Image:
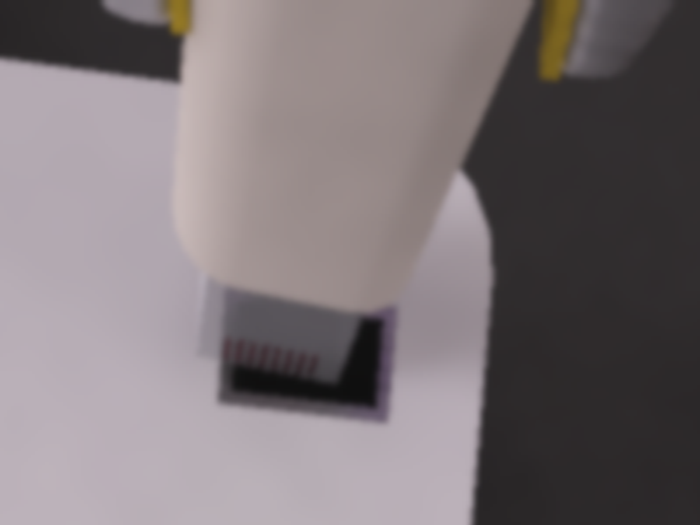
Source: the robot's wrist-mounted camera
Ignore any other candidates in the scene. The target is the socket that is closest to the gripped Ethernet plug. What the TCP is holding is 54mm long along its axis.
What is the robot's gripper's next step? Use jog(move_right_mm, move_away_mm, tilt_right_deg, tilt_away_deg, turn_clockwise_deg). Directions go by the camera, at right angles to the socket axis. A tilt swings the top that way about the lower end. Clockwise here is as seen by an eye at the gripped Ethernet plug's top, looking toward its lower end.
jog(3.2, -1.5, -10, 2, 1)
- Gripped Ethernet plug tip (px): (268, 329)
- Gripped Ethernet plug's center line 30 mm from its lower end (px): (338, 49)
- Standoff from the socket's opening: 1 mm
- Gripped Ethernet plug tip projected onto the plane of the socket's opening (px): (269, 336)
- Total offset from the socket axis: 3 mm
